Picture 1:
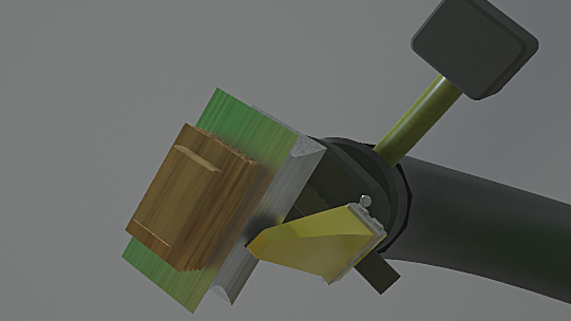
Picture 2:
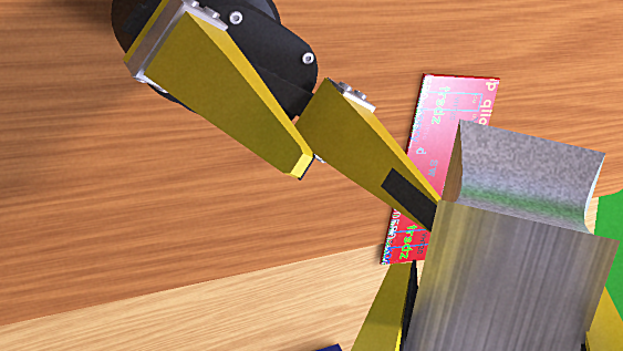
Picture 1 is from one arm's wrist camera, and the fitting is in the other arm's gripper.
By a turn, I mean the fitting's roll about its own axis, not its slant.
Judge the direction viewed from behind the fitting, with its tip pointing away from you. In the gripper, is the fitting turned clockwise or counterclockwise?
clockwise
